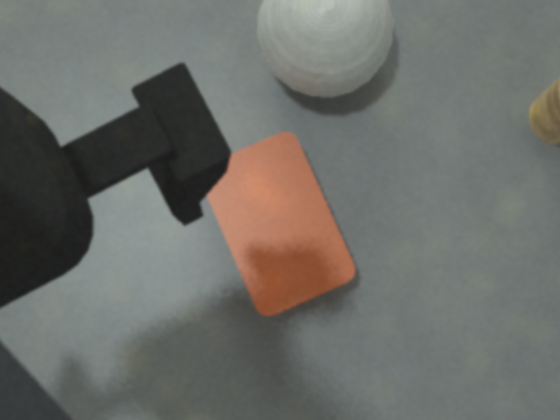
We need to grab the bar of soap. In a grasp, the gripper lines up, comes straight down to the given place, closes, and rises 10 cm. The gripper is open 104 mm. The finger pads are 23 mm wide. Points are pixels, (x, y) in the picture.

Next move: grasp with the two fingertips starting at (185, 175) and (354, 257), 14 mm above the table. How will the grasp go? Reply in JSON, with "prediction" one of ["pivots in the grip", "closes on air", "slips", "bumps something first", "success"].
{"prediction": "bumps something first"}
